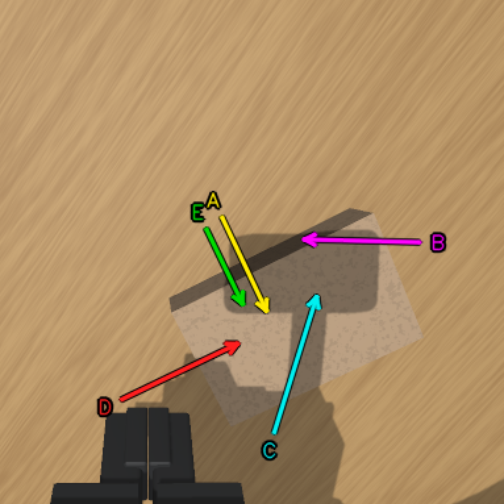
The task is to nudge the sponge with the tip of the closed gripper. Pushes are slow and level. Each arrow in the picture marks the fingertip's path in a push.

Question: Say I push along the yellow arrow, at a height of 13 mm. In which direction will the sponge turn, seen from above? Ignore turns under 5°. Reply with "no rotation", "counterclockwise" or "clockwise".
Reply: counterclockwise

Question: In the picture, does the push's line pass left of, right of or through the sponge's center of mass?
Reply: Left of it

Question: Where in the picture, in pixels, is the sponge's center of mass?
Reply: (290, 316)

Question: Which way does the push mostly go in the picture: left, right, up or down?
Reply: down
